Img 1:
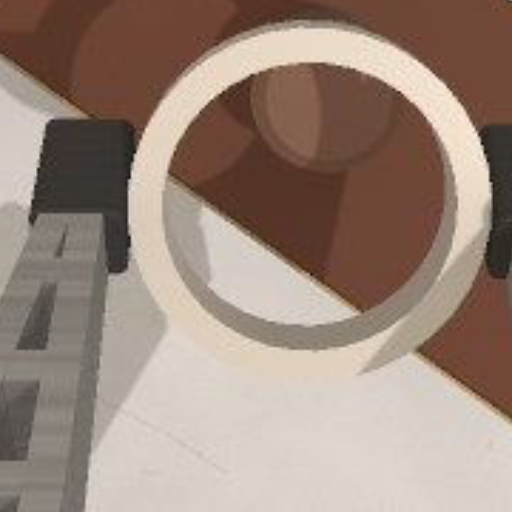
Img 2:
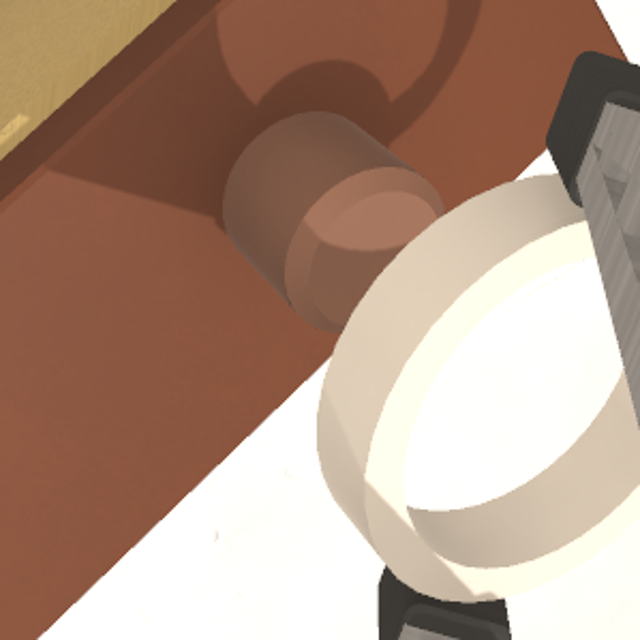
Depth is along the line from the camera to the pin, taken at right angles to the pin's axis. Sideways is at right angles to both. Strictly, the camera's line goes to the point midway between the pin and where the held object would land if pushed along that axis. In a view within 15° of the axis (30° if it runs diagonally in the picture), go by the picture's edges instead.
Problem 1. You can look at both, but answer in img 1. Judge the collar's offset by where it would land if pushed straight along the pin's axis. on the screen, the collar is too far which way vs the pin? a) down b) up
a
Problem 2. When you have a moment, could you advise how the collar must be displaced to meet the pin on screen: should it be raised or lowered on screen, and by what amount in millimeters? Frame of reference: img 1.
Raised, 6.0 mm
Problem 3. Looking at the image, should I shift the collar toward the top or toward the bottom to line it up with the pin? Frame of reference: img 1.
Shift it toward the top of the image.
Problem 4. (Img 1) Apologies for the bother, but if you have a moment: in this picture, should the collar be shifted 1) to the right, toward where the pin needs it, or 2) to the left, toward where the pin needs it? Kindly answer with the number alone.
1
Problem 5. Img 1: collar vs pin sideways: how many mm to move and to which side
4.3 mm, right
